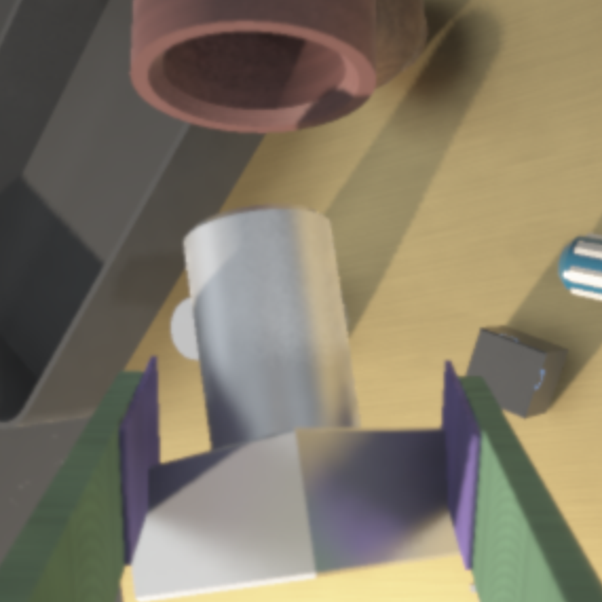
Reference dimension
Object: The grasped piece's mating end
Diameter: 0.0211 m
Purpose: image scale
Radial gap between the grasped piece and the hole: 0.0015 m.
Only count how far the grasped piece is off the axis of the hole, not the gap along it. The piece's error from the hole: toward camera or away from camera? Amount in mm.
Away from camera, 16.9 mm.
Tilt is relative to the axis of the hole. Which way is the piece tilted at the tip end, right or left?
Left
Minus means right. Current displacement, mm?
-0.8 mm
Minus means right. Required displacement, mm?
0.8 mm
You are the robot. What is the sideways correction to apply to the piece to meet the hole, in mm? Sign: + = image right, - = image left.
-0.8 mm
